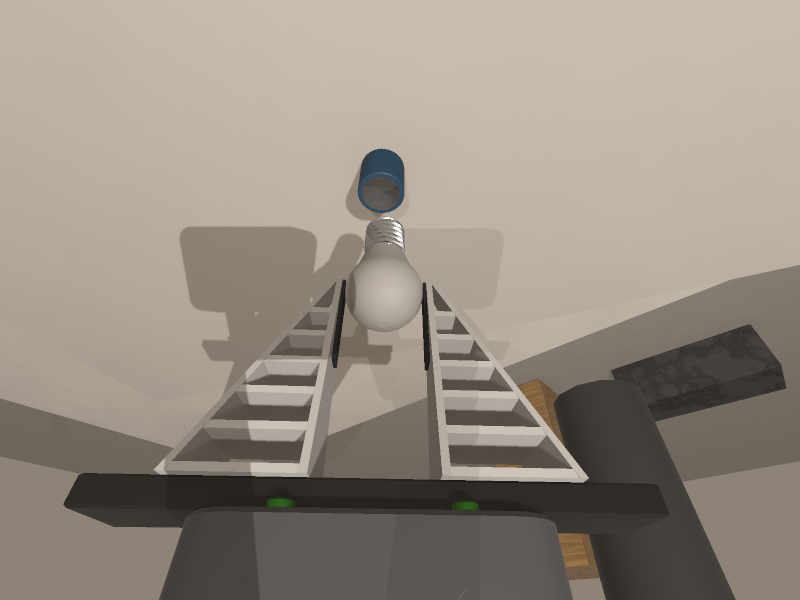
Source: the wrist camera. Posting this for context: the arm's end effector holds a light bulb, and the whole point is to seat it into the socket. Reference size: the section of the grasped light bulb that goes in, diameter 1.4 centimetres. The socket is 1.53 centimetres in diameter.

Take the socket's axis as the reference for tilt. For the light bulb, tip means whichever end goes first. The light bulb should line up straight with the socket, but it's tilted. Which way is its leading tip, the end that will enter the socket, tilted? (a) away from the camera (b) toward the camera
b
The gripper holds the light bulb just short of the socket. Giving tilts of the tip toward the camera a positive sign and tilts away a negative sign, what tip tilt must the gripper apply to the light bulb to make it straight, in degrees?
-2°
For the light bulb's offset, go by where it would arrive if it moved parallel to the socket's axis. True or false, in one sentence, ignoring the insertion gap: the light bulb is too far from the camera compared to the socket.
False, it is not too far from the camera.
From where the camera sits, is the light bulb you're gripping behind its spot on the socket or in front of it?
In front
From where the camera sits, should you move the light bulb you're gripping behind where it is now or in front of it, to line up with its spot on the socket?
Behind
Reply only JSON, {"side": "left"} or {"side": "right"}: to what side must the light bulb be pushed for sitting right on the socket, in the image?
{"side": "left"}
